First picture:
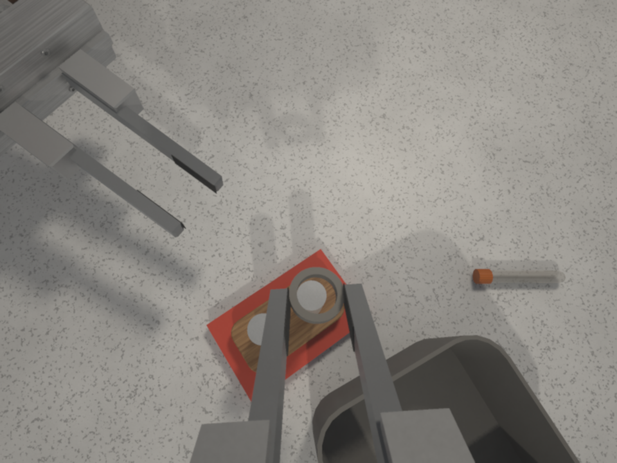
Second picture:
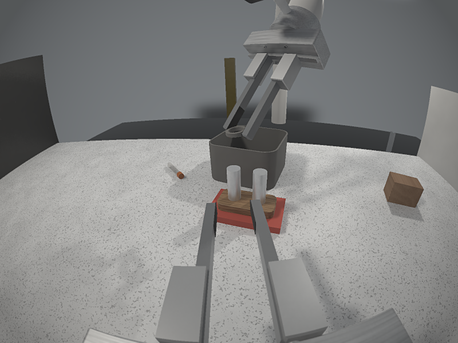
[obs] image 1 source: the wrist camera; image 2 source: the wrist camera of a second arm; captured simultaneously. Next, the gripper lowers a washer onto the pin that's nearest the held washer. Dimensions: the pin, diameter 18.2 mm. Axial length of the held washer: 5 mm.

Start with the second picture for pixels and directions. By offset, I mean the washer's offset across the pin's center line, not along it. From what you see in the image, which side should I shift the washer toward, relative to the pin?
The left
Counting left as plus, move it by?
5 mm
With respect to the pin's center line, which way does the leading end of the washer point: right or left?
right
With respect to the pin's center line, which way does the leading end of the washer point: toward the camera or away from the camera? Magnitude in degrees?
away, 2.3°
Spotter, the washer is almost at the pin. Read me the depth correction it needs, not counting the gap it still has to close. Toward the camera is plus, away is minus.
+5 mm
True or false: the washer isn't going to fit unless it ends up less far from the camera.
True
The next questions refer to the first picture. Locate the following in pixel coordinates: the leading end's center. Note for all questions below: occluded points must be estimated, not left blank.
(316, 296)
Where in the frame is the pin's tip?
(311, 295)
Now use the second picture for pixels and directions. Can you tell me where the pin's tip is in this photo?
(233, 168)
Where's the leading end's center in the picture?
(236, 133)
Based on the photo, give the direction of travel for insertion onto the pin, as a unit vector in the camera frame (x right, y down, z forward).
[0.04, 0.87, 0.48]
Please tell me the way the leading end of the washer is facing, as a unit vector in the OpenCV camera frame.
[0.19, 0.84, 0.51]
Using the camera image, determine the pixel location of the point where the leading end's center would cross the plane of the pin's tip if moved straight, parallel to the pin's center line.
(237, 166)
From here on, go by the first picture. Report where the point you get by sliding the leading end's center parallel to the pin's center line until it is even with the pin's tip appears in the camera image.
(312, 307)
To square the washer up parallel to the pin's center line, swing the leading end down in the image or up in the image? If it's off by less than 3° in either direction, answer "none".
up
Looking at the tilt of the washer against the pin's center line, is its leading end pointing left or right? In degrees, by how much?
left, 3.4°
